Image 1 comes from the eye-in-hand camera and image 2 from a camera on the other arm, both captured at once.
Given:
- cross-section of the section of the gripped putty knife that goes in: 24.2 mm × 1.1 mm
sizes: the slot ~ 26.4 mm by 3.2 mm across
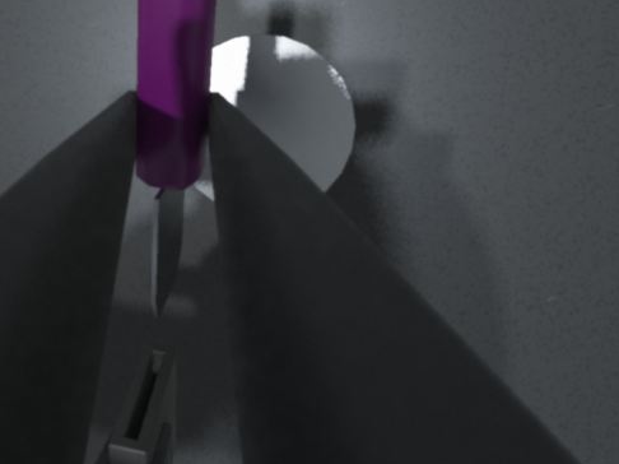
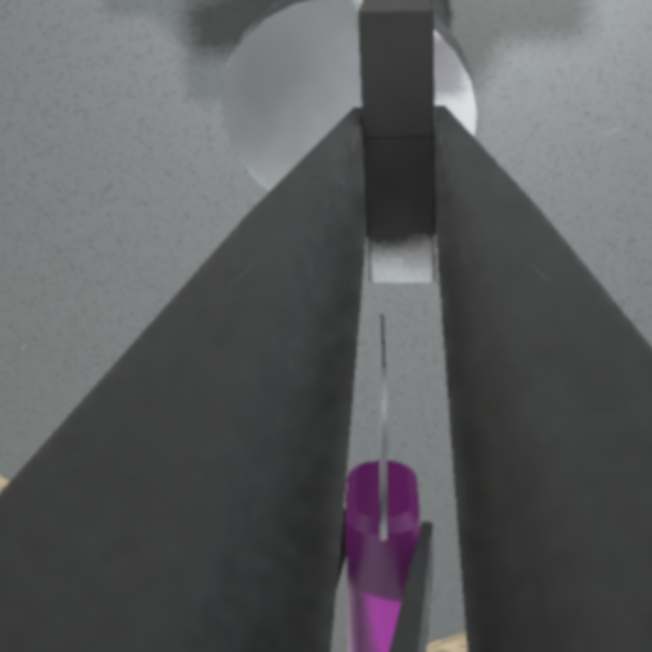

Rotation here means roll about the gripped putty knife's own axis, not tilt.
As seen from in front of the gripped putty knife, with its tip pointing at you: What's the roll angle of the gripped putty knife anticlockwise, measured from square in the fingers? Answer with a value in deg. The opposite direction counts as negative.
+14

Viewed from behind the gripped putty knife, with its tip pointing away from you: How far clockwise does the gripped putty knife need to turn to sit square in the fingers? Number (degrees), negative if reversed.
-14

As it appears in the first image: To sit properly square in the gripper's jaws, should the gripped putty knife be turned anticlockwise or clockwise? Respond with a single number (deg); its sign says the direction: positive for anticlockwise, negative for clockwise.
+14

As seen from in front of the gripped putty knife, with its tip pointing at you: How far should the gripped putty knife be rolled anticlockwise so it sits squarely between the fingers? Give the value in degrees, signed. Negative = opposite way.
-14
